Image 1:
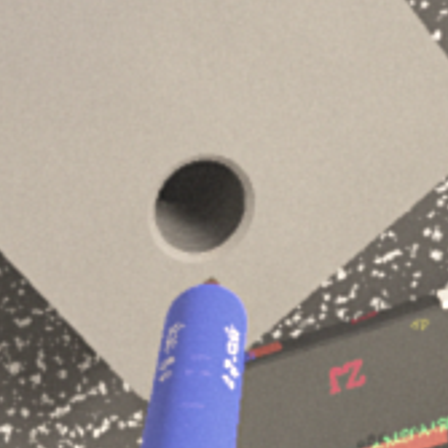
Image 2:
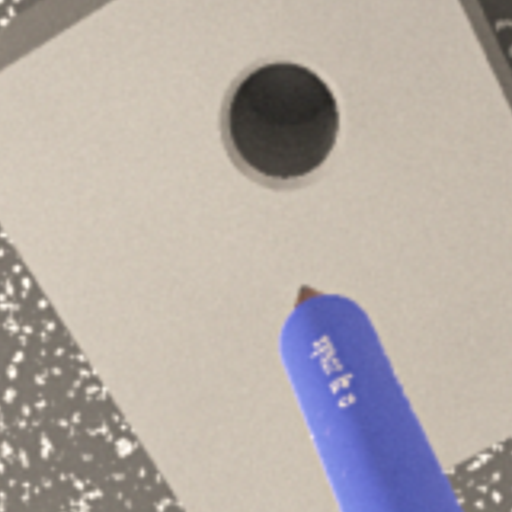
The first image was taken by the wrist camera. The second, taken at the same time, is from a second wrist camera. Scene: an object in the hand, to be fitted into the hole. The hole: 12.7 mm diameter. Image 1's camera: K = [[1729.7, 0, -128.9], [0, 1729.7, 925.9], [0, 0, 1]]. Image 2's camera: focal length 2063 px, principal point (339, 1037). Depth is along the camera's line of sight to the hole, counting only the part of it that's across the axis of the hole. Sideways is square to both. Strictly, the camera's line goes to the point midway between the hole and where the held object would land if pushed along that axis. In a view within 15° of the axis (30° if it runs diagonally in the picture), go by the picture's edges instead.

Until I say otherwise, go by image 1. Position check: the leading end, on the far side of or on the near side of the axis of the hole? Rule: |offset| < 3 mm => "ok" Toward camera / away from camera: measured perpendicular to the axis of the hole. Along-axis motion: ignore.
near side
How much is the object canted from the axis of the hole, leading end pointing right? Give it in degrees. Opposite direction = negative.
+10
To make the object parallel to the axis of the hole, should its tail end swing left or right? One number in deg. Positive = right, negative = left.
+10
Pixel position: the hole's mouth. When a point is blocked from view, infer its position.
(200, 209)
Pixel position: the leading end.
(211, 281)
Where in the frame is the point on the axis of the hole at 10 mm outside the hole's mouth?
(211, 235)
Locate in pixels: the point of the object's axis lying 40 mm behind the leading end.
(190, 429)
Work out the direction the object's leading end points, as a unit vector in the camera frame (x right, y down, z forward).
[0.20, -0.65, 0.73]
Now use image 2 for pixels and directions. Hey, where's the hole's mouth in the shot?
(283, 124)
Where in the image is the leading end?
(304, 289)
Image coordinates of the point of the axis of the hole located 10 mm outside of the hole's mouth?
(281, 150)
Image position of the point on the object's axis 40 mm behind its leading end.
(381, 467)
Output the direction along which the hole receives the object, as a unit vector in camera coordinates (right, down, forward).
[0.01, -0.64, 0.77]
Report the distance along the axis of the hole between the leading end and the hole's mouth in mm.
38 mm
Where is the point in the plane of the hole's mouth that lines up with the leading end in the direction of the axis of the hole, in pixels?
(310, 172)
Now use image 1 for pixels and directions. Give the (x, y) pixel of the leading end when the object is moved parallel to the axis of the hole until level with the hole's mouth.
(172, 177)
